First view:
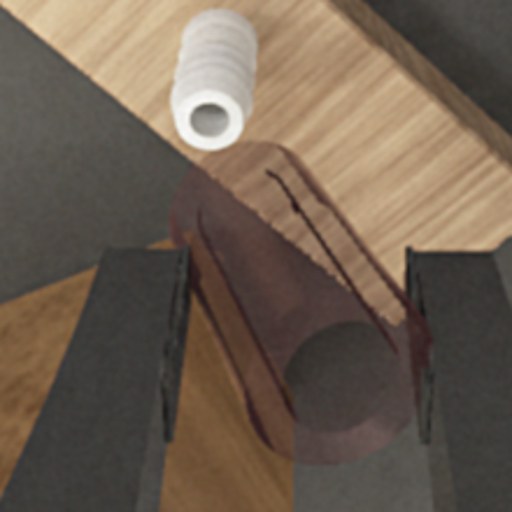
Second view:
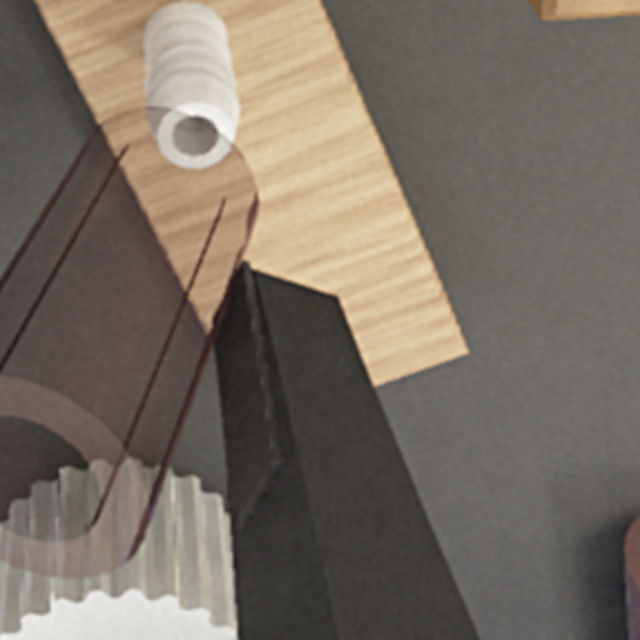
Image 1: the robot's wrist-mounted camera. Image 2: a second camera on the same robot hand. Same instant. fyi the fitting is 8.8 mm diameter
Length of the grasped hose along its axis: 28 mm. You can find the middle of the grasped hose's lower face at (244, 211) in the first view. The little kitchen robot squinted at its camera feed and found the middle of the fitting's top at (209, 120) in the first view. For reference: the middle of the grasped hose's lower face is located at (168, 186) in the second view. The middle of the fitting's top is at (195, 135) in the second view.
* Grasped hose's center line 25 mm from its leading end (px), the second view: (46, 437)
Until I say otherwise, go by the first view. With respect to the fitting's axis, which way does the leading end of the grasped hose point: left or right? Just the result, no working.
Left
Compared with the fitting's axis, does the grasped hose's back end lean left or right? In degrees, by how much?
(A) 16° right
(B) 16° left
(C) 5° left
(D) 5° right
A
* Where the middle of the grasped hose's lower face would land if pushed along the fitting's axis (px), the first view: (250, 141)
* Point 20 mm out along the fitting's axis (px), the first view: (193, 235)
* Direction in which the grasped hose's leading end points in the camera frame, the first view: [-0.30, -0.25, 0.92]
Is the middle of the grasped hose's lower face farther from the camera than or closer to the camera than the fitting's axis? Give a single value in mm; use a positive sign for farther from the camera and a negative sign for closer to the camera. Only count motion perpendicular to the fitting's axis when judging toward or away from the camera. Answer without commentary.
2.0
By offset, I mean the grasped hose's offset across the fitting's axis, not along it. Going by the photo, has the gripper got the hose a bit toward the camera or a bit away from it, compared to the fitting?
A bit away from the camera, 2.0 mm.
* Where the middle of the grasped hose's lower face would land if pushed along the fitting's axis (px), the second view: (163, 99)
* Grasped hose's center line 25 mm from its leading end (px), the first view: (328, 355)
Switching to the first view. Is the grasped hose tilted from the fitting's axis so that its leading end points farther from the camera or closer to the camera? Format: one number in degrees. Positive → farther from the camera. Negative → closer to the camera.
10
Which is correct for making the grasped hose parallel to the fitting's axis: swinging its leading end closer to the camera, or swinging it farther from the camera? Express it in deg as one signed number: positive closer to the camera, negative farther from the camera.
10
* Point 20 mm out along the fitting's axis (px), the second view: (212, 289)
